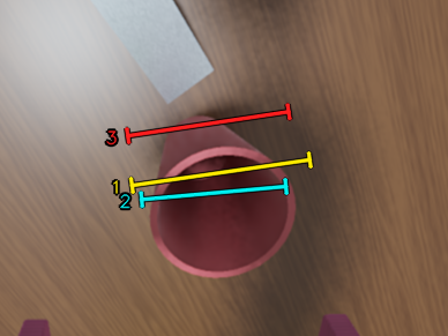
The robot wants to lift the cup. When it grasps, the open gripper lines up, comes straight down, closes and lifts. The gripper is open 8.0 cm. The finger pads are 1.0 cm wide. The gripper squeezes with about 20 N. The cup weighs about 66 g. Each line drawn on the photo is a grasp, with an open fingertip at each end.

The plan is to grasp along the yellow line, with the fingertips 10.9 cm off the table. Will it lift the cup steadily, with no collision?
No.
